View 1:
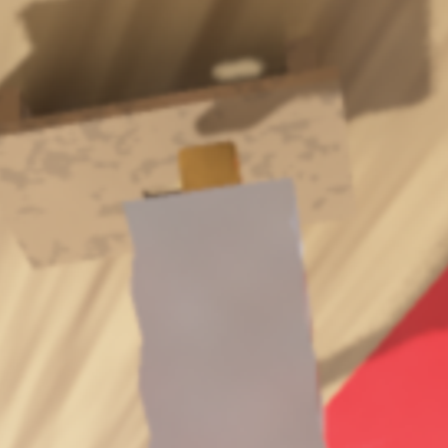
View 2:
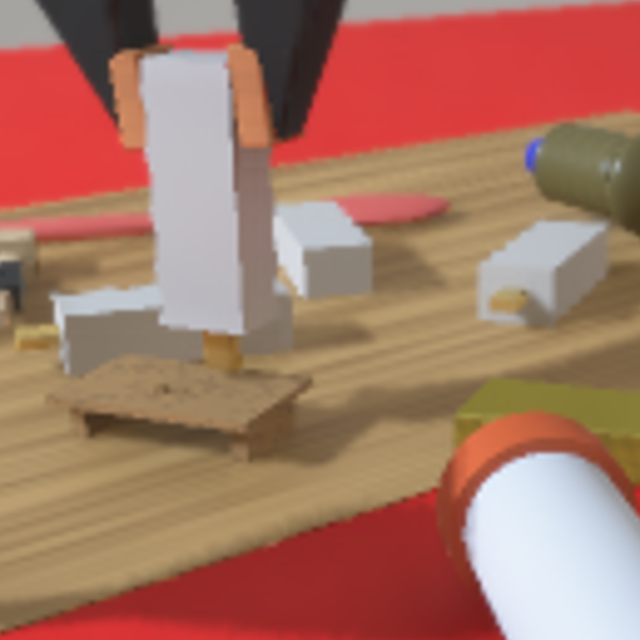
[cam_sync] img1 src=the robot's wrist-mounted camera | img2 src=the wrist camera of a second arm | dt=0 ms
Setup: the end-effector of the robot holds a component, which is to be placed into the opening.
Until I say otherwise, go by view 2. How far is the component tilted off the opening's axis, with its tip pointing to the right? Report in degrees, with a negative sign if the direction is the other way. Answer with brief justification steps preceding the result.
Tip at (224, 367)
50 mm back along its center line: (204, 71)
If it were straight, that would be at (204, 71)
The difference has a component of 0.0 px to the left
At about 6.36 px/mm, that's 0.0 / 6.36 = 0.0 mm
Its rear end leans asin(0.0 / 50) = 0° that way
Answer: 0
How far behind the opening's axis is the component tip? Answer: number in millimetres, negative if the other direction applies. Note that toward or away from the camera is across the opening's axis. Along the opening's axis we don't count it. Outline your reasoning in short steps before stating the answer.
View 2: tip at (224, 367), opening at (173, 389)
View 1: tip at (208, 153), opening at (173, 193)
Let g be the gap along the axis, d the offset away from view 2's camera, and s the offset to the right in view 2
s ≈ 8.7 mm
In view 2 it looks 3.2 mm out along the axis: 0.94 g + 0.33 d - 0.01 s = 3.2
In view 1 it looks -3.6 mm out along the axis: 0.82 g - 0.44 d - 0.36 s = -3.6
Solving: g = 1.9 mm, d = 4.6 mm
Answer: 4.6
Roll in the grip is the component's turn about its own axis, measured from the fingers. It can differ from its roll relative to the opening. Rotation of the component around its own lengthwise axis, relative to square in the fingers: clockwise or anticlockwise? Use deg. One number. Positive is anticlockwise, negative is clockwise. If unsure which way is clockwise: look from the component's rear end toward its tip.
6
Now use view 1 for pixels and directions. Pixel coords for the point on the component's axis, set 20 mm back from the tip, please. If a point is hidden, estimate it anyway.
(226, 327)
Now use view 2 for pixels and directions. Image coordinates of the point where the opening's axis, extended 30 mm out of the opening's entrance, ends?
(159, 214)
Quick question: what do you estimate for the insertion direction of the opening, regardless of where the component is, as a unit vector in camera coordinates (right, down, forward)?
[0.01, 0.94, 0.35]
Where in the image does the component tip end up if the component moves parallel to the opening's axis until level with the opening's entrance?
(224, 377)
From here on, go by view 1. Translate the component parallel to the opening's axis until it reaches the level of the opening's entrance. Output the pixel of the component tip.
(206, 137)
